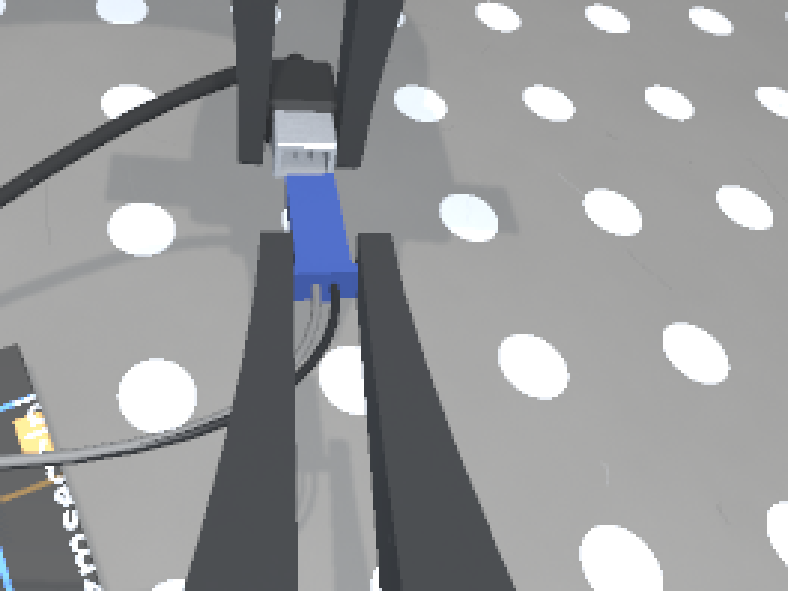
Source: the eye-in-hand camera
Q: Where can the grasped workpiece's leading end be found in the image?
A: (308, 185)

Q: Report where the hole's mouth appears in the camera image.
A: (304, 163)

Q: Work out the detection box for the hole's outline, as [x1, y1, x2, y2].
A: [279, 149, 330, 176]

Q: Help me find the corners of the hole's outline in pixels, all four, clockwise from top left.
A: (281, 149), (330, 152), (327, 176), (279, 174)

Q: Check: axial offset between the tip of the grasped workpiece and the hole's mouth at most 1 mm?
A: no

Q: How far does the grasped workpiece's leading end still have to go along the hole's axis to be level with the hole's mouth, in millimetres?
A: 9.0 mm

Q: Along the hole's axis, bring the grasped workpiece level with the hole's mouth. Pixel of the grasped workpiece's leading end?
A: (305, 154)

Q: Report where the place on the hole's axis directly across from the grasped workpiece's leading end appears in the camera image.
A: (307, 193)

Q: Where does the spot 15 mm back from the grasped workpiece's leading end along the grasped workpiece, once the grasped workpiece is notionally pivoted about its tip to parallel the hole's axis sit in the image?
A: (314, 242)

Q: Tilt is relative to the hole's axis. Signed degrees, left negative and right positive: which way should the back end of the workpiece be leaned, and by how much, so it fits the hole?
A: -2°

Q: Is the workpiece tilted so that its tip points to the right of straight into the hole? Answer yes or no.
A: no

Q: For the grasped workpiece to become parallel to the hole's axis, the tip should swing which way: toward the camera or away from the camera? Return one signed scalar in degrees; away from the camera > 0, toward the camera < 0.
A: 0

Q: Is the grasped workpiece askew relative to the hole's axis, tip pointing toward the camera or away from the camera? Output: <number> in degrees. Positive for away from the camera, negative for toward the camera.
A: 0

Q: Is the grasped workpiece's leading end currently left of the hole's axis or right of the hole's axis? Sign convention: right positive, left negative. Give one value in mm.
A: 0.4
